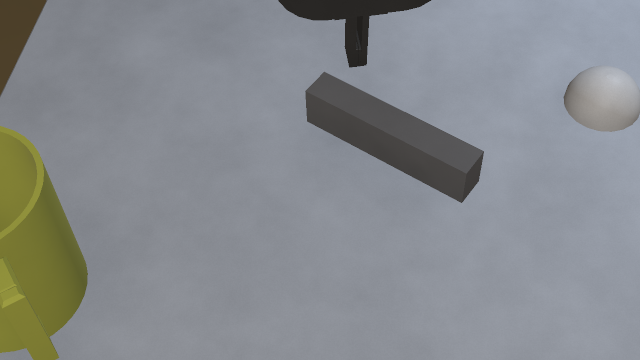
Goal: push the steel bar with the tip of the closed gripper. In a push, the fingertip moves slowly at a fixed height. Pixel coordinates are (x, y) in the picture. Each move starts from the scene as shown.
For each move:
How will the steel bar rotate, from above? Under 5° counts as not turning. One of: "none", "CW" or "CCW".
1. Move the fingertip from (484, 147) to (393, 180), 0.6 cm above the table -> CW
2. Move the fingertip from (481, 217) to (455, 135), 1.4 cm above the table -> CCW
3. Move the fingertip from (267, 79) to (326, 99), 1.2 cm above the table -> none
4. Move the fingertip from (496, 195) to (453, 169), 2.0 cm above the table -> none
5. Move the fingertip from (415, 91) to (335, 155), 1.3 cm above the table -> CCW
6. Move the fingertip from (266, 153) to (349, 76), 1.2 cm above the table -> CW
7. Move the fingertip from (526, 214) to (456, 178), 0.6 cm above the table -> none
